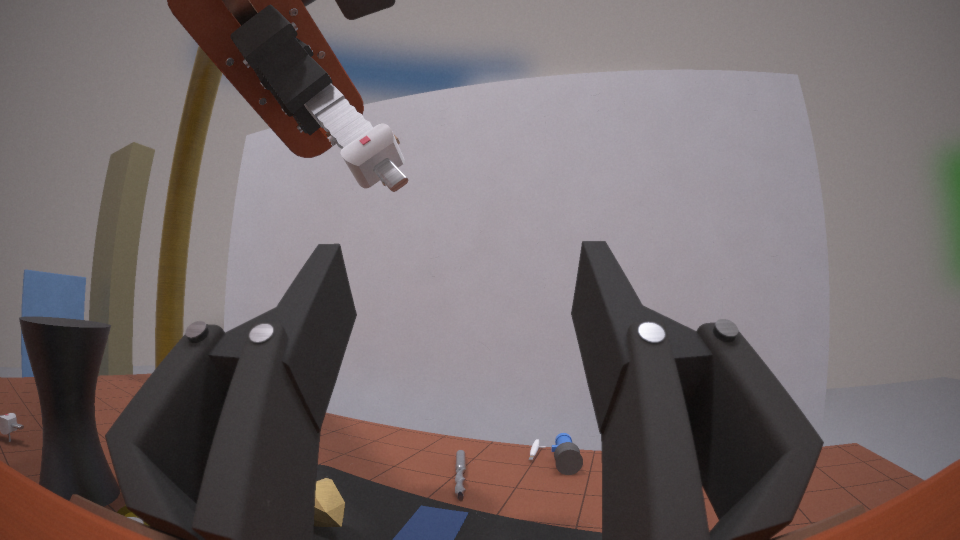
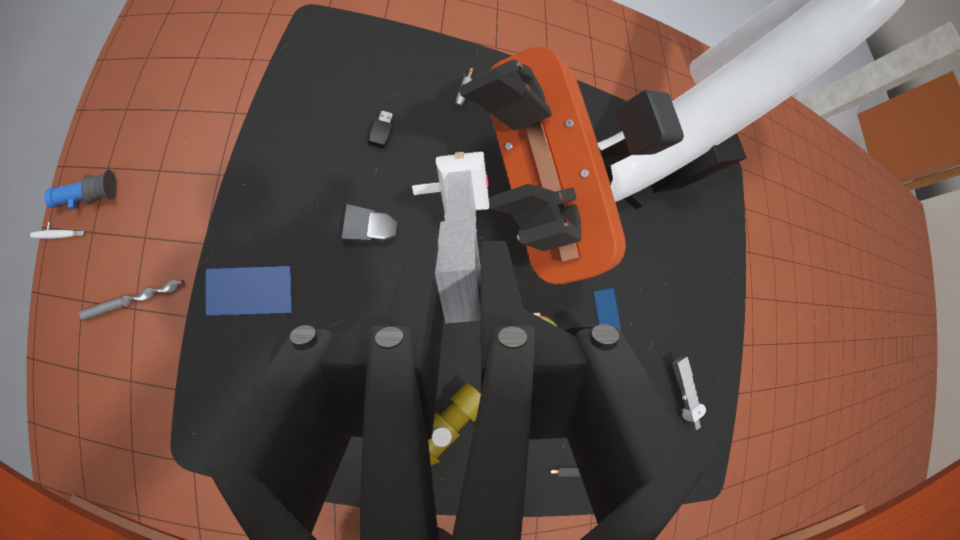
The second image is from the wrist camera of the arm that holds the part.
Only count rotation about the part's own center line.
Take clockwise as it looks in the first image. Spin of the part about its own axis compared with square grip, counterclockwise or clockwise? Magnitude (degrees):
6° clockwise
